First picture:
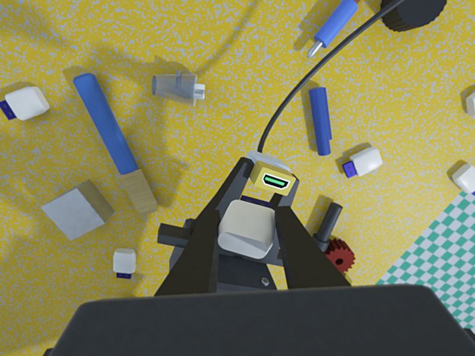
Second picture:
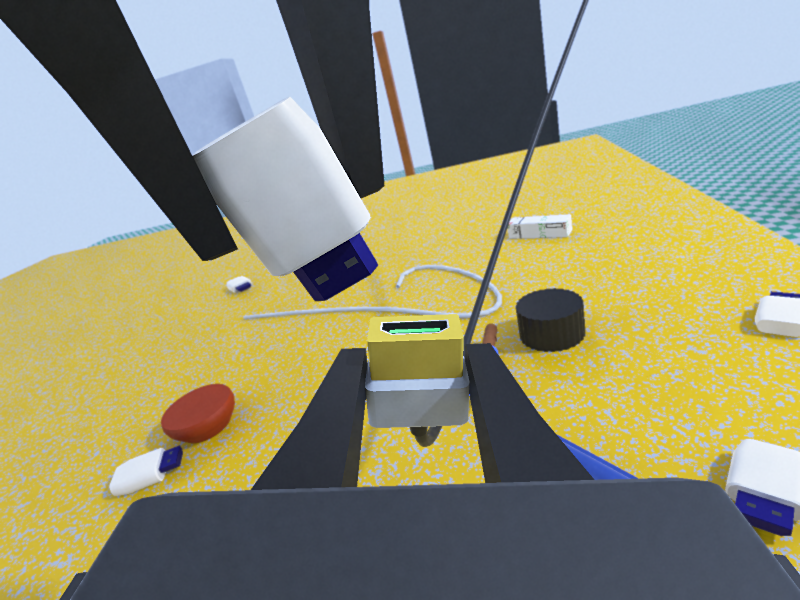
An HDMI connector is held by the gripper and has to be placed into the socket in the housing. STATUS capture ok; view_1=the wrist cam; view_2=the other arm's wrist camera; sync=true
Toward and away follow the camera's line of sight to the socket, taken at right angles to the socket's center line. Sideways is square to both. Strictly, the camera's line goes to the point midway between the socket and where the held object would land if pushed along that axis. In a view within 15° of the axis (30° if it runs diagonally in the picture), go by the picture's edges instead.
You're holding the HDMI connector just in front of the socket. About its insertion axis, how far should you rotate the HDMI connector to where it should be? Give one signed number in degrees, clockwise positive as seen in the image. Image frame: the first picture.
+13°

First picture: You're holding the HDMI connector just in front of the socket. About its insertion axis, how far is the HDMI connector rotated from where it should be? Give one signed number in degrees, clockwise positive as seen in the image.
-13°

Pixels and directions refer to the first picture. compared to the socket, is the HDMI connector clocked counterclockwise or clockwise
counterclockwise

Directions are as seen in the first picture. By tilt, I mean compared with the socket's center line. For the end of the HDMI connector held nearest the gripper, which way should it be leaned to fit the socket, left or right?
right

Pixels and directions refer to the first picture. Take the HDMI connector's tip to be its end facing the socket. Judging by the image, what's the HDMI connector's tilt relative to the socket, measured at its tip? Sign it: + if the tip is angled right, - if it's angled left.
19°

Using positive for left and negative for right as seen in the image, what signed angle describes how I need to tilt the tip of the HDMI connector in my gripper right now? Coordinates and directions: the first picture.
19°

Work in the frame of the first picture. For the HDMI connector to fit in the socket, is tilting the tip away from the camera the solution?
No

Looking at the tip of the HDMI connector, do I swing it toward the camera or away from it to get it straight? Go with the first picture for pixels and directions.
Toward

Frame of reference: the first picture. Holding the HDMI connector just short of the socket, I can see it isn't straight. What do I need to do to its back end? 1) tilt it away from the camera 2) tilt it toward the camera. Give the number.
1

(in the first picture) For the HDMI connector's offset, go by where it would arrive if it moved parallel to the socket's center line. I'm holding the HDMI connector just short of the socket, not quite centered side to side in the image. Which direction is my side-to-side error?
Leftward.
